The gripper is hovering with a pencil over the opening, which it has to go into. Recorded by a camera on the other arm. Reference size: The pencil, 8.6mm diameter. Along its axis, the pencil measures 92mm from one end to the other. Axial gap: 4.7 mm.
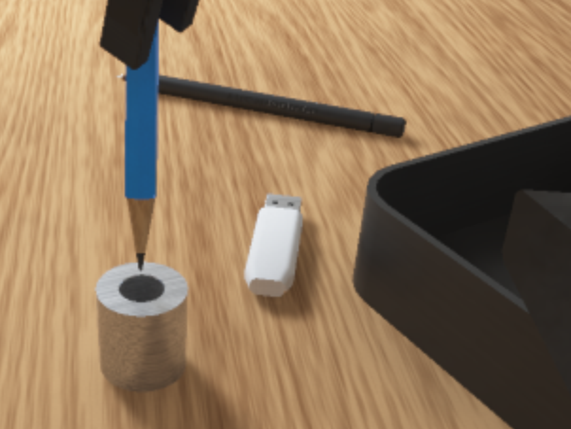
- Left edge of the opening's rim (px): (119, 288)
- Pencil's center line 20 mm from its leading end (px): (141, 193)

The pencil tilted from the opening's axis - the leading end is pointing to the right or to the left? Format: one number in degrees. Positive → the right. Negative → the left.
-1
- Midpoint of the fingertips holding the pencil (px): (146, 35)

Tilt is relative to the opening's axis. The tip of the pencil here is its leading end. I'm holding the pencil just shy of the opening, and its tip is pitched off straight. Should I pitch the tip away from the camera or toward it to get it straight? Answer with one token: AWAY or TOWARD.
AWAY

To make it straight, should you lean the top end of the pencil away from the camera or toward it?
toward
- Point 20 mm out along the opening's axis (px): (140, 222)
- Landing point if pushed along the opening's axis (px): (140, 285)
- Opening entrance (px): (141, 288)
